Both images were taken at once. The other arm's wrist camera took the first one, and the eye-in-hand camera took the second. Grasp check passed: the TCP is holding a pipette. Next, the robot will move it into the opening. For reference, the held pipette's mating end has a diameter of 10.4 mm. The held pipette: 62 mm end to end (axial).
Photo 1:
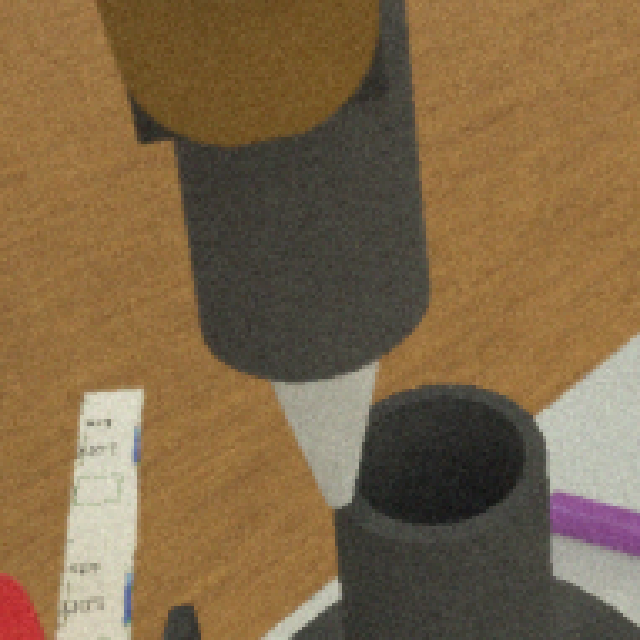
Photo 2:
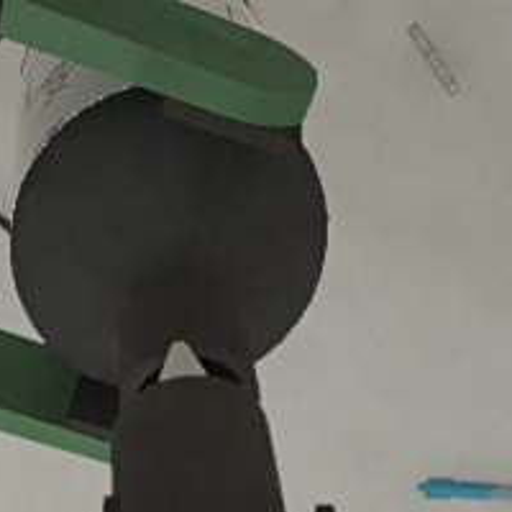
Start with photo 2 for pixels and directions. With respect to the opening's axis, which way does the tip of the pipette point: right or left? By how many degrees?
1° right
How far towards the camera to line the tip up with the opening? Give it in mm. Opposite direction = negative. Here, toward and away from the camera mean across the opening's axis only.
-8.6
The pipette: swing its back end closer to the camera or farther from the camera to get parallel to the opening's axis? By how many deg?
2° farther
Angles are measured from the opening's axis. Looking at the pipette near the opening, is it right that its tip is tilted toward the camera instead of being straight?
No
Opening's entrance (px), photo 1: [439, 456]
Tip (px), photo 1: [339, 497]
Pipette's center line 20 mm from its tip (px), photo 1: [313, 272]
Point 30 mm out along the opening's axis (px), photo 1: [417, 115]
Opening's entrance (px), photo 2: [189, 405]
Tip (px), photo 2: [179, 348]
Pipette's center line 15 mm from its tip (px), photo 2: [187, 427]
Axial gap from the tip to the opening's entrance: 0.2 mm
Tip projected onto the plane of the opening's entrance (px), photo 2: [179, 348]
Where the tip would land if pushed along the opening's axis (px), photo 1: [339, 499]
